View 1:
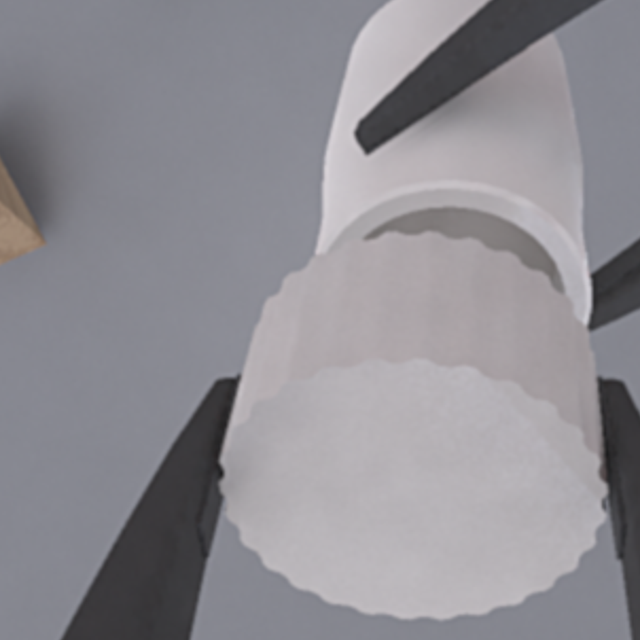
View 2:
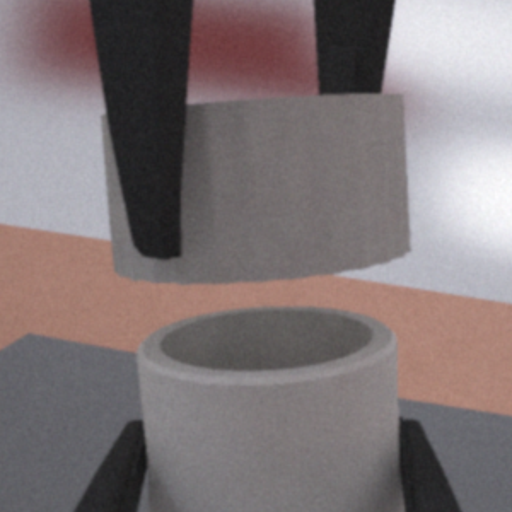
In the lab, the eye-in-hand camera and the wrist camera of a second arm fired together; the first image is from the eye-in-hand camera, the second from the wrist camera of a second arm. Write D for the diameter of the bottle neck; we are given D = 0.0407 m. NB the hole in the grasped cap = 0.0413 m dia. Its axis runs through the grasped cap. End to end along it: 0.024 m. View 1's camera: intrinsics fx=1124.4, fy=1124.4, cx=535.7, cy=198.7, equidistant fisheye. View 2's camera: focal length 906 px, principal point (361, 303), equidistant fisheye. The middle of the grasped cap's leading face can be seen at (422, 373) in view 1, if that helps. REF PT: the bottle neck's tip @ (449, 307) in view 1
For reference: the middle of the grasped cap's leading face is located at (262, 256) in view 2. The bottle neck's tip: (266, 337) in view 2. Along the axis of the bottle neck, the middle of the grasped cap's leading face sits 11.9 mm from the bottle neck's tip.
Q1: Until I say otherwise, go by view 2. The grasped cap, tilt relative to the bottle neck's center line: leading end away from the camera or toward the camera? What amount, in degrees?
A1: toward, 3 degrees

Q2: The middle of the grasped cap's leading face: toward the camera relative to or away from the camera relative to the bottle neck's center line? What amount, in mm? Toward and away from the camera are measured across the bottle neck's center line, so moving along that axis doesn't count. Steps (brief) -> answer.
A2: View 2: leading end at (262, 256), bottle neck at (266, 337)
View 1: leading end at (422, 373), bottle neck at (449, 307)
Let g be the gap along the axis, d the offset away from view 2's camera, and s the offset to the right in view 2
s ≈ 0.0 mm
In view 2 it looks 12.7 mm out along the axis: 0.96 g + 0.28 d = 12.7
In view 1 it looks -3.5 mm across the axis (right is positive): -0.8 d - 0.61 s = -3.5
Solving: g = 12.0 mm, d = 4.4 mm
Answer: away, 4.4 mm

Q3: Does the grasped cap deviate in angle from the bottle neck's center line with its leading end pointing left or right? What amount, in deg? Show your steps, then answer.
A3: Leading end at (262, 256)
20 mm back along its center line: (253, 129)
If it were straight, that would be at (256, 129)
The difference has a component of 3.1 px left
At about 6.47 px/mm, that's 3.1 / 6.47 = 0.5 mm
Its tail end leans asin(0.5 / 20) = 1° that way, so its leading end points right
Answer: right, 1 degree

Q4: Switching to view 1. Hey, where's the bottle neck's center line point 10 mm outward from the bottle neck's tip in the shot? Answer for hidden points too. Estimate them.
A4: (448, 350)

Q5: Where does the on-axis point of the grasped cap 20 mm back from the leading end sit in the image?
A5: (413, 481)

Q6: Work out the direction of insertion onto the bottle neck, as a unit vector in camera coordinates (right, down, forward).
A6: [-0.05, -0.50, 0.87]

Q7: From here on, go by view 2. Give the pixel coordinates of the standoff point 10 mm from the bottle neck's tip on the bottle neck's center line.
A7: (263, 274)

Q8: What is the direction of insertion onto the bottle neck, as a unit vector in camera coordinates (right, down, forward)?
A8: [0.02, 0.97, 0.25]

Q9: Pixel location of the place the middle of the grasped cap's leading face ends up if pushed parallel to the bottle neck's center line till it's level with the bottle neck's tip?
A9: (266, 329)

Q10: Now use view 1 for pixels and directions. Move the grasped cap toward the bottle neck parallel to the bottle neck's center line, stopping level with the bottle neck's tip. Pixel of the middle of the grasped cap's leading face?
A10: (425, 321)
